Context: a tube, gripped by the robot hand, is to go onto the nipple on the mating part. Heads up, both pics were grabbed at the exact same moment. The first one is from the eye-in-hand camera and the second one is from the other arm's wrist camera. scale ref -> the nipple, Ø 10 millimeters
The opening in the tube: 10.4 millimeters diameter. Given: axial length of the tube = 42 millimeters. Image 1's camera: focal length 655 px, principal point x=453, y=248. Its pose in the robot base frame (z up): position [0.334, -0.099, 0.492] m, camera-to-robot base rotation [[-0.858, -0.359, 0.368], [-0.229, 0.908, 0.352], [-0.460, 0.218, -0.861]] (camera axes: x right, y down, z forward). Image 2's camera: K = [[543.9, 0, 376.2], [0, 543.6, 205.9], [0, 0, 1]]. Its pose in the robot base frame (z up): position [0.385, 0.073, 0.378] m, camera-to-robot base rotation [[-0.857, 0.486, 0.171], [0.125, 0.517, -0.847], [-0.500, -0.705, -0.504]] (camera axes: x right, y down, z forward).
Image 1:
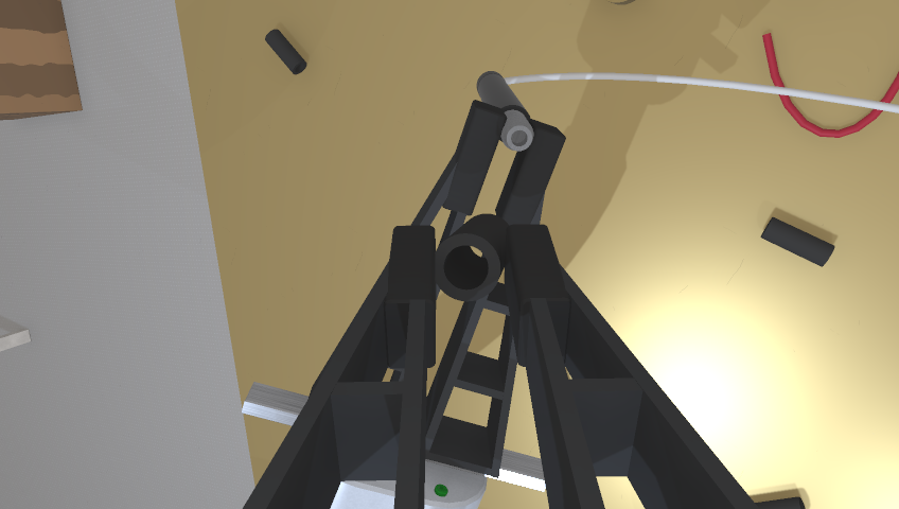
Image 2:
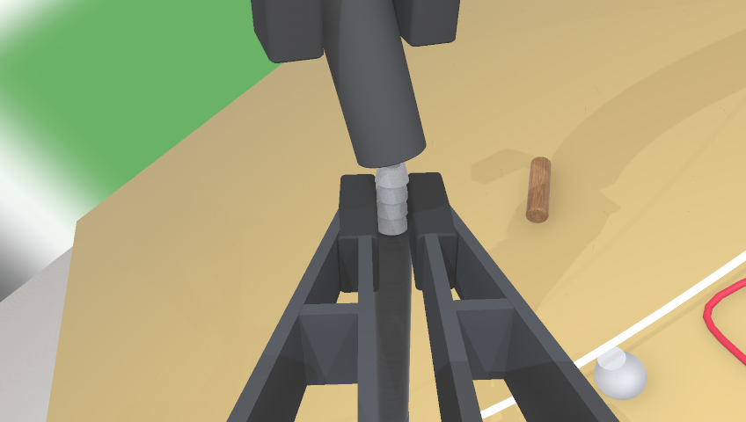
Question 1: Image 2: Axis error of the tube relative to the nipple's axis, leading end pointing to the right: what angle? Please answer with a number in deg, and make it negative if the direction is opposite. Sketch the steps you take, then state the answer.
Leading end at x=391, y=154
30 mm back along its center line: x=355, y=17
If it were straight, that would be at x=391, y=15
The difference has a component of 37.1 px to the left
At about 5.03 px/mm, that's 37.1 / 5.03 = 7.4 mm
Its tail end leans asin(7.4 / 30) = 14° that way, so its leading end points to the right
So: 14
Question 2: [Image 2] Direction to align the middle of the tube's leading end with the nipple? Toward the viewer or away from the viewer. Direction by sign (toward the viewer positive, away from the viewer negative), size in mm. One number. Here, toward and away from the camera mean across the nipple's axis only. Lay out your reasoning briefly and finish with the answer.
Image 2: leading end at x=391, y=154, nipple at x=391, y=164
Image 1: leading end at x=486, y=240, nipple at x=519, y=138
Let g be the gap along the axis, d the offset away from image 2's camera, and s the offset to the right in image 2
s ≈ 0.0 mm
In image 2 it looks 2.3 mm out along the axis: 0.89 g + 0.46 d = 2.3
In image 1 it looks -22.2 mm across the axis (right is positive): 0.78 d + 0.62 s = -22.2
Solving: g = 17.3 mm, d = -28.5 mm
So: -28.5
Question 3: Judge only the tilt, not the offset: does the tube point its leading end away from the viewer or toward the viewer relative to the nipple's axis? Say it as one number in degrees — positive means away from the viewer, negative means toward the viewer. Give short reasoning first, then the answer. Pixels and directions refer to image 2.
If it were straight, the tube would be seen about 64° from end-on
It's seen about 72° from end-on
Its tail end leans 72 - 64 = 8° away from the viewer, so its leading end points toward the viewer
So: -8
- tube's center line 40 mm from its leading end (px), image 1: x=467, y=266
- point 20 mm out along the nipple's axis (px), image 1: x=527, y=153
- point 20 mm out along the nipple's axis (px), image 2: x=391, y=97
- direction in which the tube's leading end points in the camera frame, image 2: [0.26, 0.88, 0.39]
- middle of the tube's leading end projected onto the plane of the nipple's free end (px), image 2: x=391, y=218
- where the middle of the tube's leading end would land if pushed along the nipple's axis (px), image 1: x=483, y=221
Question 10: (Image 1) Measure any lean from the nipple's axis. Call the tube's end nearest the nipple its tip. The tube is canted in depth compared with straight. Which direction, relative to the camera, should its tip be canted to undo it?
Toward the camera
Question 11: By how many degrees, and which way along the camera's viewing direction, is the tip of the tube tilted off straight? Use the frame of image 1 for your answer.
15° away from the camera
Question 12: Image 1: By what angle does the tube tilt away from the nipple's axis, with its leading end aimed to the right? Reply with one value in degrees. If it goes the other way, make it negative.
6
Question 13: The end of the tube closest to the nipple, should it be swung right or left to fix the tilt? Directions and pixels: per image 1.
It should be swung left.
